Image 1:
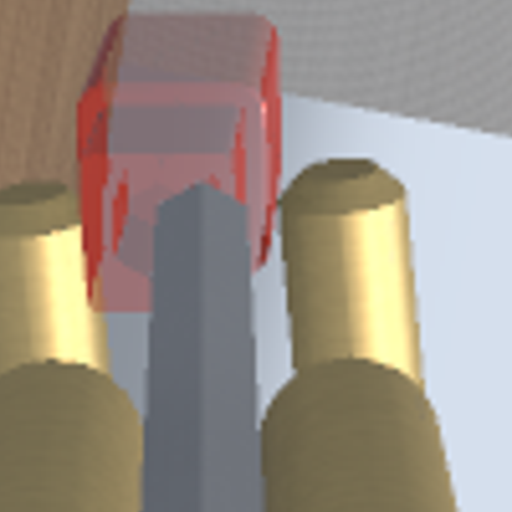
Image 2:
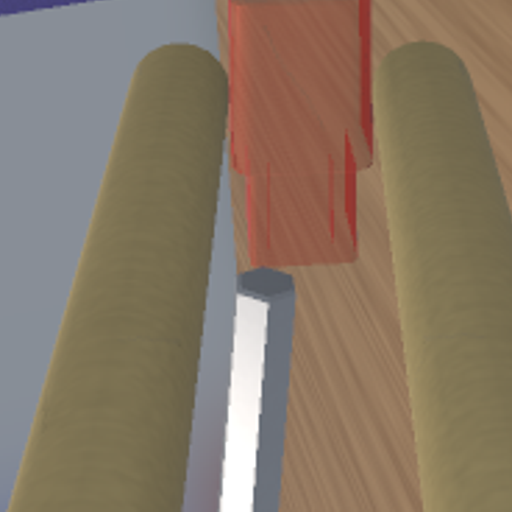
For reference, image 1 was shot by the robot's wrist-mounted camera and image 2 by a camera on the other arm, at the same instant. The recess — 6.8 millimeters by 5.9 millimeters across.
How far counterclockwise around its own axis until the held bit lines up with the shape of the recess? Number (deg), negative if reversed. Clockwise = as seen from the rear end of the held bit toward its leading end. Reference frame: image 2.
2

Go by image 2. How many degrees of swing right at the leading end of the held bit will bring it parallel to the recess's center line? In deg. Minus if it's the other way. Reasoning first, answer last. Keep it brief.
Leading end at x=265, y=281
20 mm back along its center line: x=250, y=483
If it were straight, that would be at x=268, y=489
The difference has a component of 18.7 px left
At about 10.46 px/mm, that's 18.7 / 10.46 = 1.8 mm
Its rear end leans asin(1.8 / 20) = 5° that way, so its leading end points right
Answer: -5

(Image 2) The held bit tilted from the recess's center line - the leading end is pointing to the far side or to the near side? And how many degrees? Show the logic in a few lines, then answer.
Leading end at x=265, y=281
20 mm back along its center line: x=250, y=483
If it were straight, that would be at x=268, y=489
The difference has a component of 5.9 px to the far side
At about 6.61 px/mm, that's 5.9 / 6.61 = 0.9 mm
Its rear end leans asin(0.9 / 20) = 3° that way, so its leading end points to the near side
Answer: 3° to the near side

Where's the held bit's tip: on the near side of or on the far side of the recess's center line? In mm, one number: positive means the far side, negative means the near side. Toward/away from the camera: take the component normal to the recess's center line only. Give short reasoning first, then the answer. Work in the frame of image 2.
Image 2: leading end at x=265, y=281, recess at x=300, y=239
Image 1: leading end at x=201, y=228, recess at x=159, y=233
Let g be the gap along the axis, d the offset away from image 2's camera, and s the offset to the right in image 2
s ≈ -3.3 mm
In image 2 it looks 3.6 mm out along the axis: 0.91 g - 0.41 d - 0.01 s = 3.6
In image 1 it looks -0.9 mm out along the axis: 0.4 g - 0.87 d + 0.29 s = -0.9
Solving: g = 4.9 mm, d = 2.2 mm
Answer: 2.2

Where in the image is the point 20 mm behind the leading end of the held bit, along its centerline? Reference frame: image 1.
x=201, y=361

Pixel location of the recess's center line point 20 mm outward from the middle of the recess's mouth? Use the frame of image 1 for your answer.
x=122, y=379

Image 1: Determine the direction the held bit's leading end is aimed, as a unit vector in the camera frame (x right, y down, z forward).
[-0.02, -0.13, 0.99]

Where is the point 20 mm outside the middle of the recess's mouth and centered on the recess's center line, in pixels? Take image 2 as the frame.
x=302, y=451

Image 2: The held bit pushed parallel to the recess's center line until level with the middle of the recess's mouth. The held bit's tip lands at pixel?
x=265, y=229

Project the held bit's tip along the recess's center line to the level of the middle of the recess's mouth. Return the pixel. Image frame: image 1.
x=208, y=197

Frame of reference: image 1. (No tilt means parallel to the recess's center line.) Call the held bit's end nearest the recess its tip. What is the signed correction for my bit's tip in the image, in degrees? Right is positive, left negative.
4°

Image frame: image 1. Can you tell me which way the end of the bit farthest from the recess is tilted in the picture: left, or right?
Right
